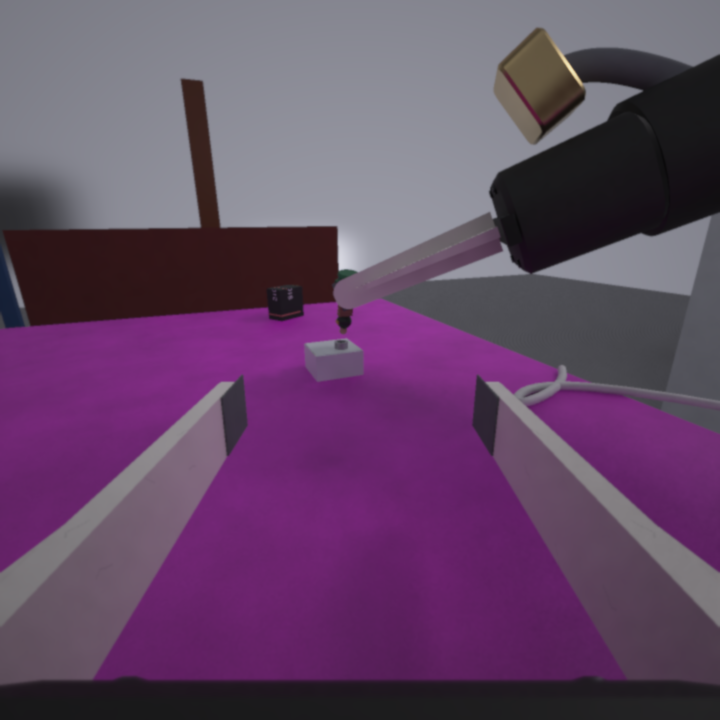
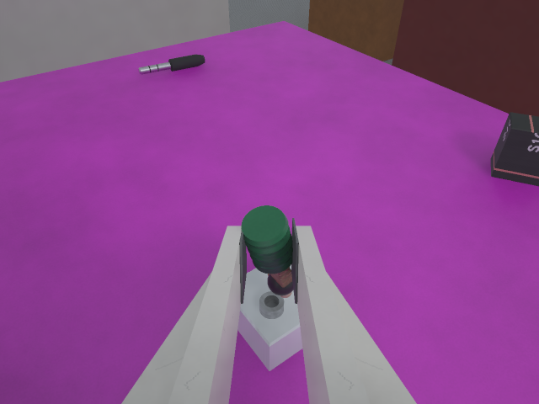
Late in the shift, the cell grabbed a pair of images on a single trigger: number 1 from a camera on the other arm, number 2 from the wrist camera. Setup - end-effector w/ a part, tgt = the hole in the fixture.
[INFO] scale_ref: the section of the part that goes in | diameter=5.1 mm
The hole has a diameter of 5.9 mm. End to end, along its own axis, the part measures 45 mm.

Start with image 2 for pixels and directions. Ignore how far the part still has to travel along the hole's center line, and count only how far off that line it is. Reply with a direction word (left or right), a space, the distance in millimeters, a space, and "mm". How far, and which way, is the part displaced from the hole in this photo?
right 5 mm

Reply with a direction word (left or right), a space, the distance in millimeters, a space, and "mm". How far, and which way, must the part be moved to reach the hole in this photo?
left 5 mm

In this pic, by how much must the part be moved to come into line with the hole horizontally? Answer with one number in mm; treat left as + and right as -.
+5 mm

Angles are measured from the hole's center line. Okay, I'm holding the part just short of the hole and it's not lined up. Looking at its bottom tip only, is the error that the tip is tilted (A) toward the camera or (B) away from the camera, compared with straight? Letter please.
B

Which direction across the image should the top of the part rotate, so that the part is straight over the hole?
Right
